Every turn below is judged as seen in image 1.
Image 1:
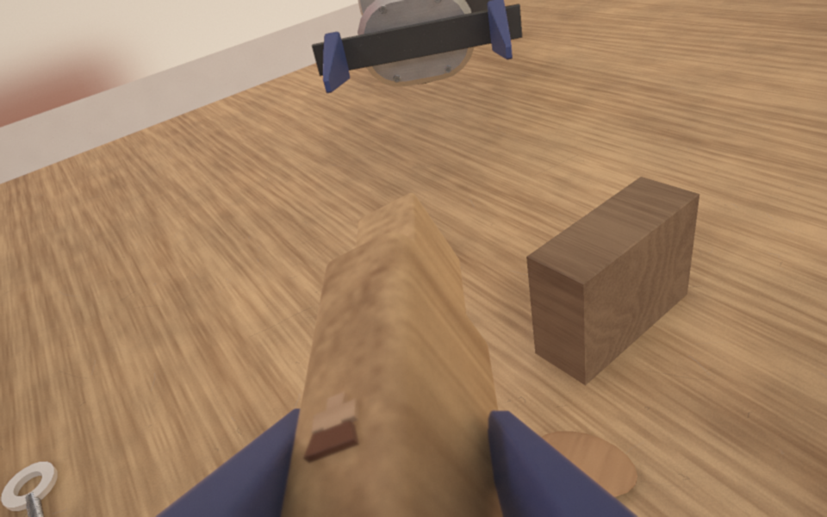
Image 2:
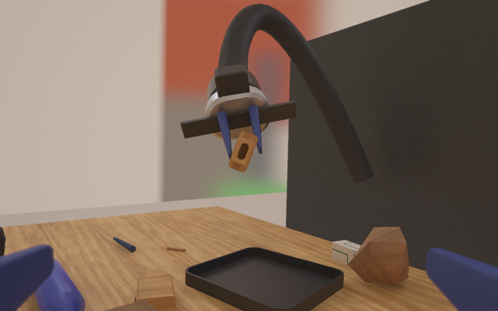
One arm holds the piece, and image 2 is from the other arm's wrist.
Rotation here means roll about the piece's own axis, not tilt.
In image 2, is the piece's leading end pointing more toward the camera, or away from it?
toward
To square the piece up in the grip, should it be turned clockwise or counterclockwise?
clockwise
